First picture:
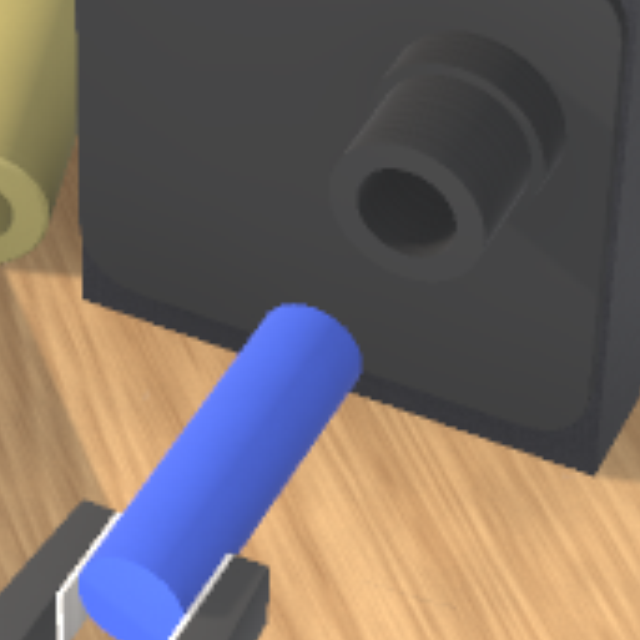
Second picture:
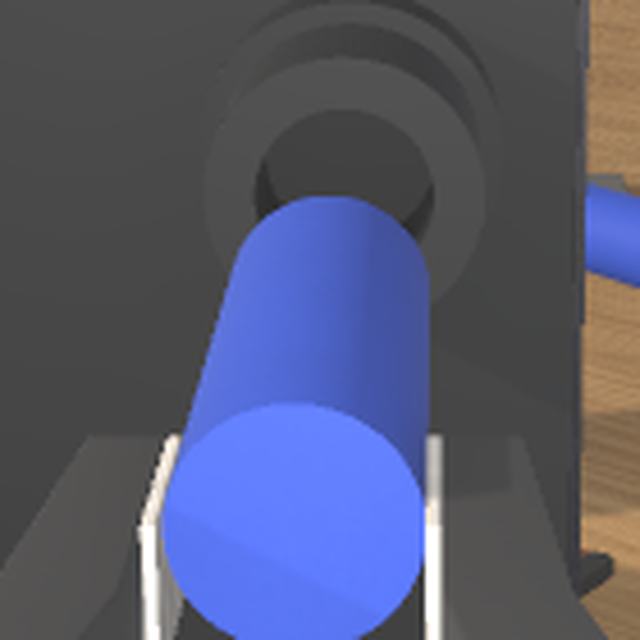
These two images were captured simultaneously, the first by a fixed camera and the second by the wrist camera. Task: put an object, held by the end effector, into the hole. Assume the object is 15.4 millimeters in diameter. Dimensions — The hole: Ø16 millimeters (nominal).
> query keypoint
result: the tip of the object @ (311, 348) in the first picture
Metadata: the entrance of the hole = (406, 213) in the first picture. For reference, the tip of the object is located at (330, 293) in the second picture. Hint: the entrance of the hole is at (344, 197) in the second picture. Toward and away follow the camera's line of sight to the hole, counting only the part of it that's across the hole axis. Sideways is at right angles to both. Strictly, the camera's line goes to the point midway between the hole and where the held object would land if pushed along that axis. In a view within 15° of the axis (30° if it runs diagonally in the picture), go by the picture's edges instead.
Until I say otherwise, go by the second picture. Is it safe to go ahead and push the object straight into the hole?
Yes. It's lined up and straight, so push it straight in.
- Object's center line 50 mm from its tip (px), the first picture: (137, 594)
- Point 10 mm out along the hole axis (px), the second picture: (340, 225)
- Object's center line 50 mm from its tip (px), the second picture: (296, 519)
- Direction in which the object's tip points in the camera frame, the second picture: [0.01, -0.33, 0.95]
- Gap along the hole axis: 31.2 mm
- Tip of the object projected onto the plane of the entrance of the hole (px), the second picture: (344, 197)
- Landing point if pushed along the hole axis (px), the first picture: (406, 213)
